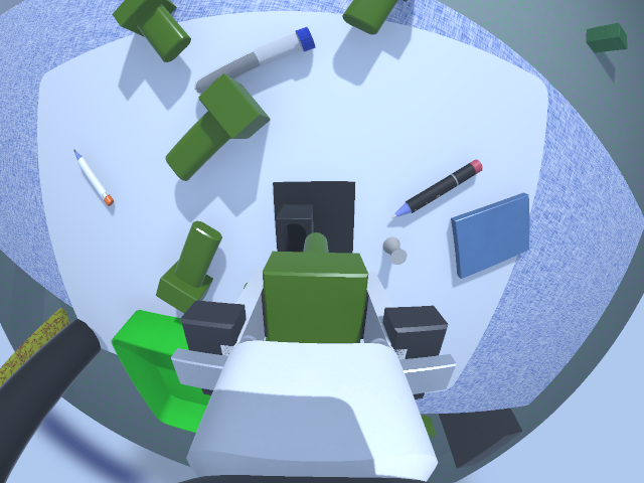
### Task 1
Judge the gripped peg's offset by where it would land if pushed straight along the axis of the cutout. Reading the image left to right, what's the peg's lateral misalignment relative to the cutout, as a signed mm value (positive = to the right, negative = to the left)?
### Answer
+16.0 mm
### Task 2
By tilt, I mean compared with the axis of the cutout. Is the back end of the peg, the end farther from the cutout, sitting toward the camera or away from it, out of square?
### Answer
Toward the camera
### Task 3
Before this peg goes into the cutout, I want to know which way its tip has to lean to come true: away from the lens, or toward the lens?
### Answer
Toward the lens
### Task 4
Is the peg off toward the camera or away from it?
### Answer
away
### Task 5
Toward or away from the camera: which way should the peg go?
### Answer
Toward the camera
